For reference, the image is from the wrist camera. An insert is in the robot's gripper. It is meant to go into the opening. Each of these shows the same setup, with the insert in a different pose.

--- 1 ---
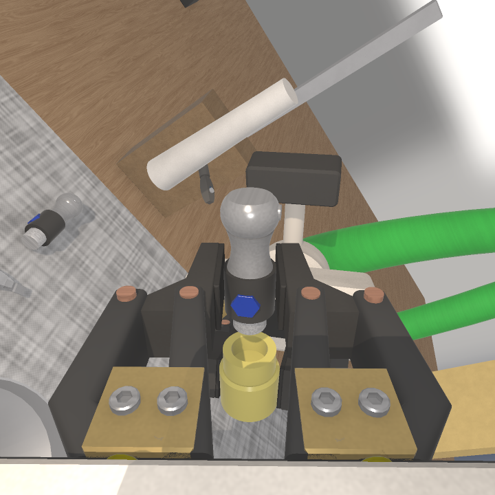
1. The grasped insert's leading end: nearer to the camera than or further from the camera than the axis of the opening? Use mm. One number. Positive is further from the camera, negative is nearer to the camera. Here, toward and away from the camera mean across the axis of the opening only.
0

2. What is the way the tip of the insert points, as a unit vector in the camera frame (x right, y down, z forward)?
[0.00, 0.87, 0.50]

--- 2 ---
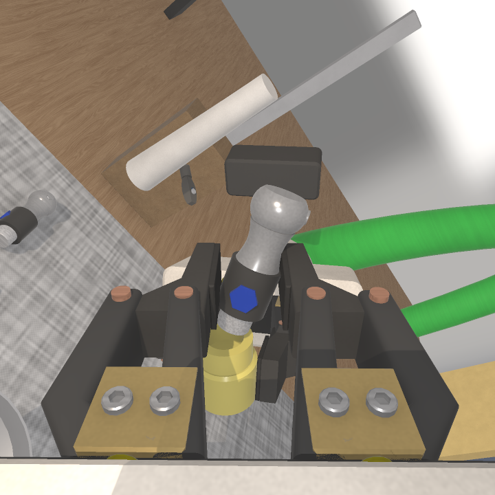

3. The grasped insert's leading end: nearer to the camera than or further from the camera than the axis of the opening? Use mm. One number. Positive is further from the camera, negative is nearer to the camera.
0

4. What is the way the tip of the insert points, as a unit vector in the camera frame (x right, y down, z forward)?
[-0.34, 0.89, 0.31]

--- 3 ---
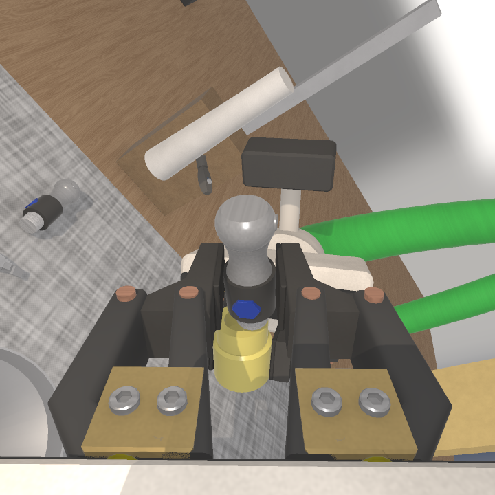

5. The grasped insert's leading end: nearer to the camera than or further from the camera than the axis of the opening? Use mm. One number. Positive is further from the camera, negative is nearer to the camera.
-3

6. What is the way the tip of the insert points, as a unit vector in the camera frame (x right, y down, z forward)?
[0.06, 0.75, 0.65]

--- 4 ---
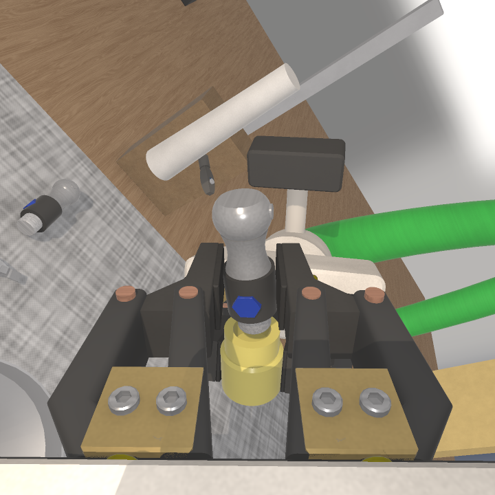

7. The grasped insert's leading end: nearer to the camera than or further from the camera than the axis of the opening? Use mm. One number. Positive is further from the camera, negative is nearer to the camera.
2

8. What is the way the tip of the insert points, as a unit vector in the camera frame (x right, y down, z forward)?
[0.10, 0.85, 0.52]

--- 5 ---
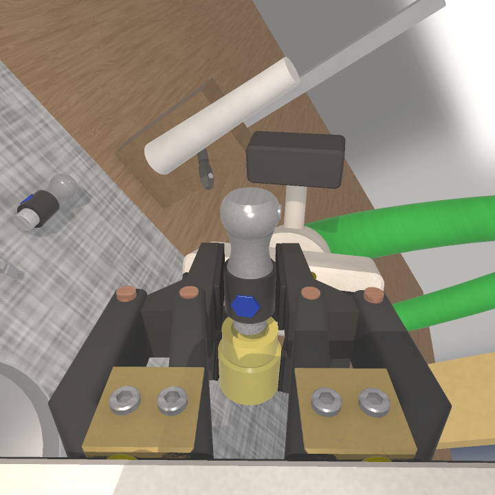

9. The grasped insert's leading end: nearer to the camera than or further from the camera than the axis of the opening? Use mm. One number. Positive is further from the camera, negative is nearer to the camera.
2

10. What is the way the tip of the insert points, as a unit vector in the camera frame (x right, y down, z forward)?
[0.00, 0.87, 0.50]

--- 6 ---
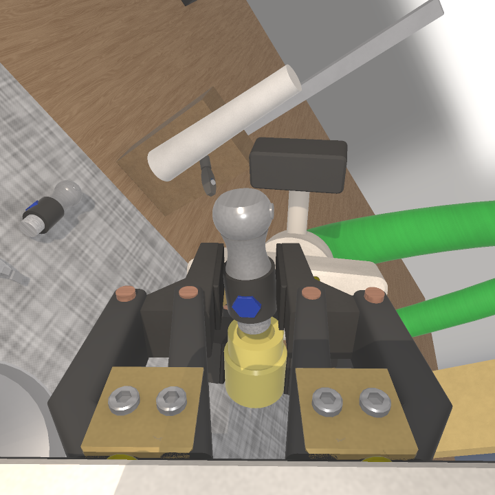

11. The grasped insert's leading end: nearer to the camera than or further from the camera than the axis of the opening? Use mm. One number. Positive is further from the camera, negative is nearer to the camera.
2

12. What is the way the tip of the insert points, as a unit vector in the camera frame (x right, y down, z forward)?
[0.09, 0.85, 0.51]
